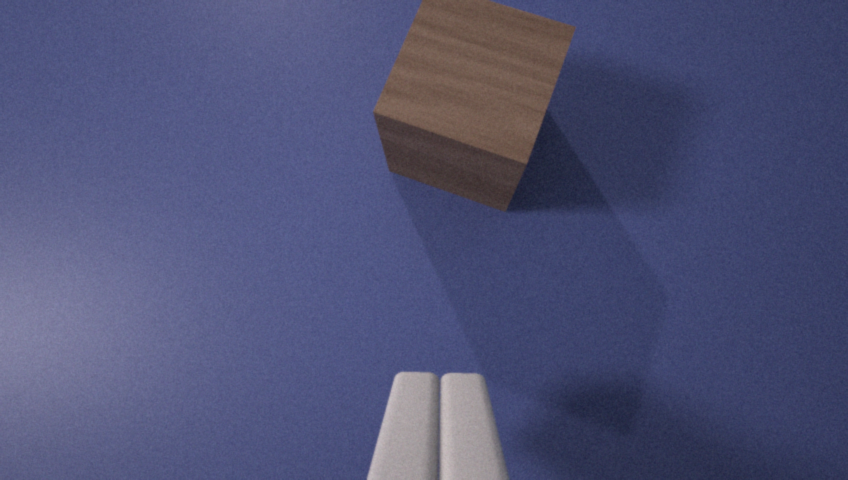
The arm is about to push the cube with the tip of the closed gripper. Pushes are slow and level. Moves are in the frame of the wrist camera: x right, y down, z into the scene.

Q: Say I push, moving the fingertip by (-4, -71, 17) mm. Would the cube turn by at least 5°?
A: Yes.

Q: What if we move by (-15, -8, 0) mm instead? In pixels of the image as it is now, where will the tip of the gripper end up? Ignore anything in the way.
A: (363, 373)

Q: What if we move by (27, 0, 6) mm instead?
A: (568, 404)
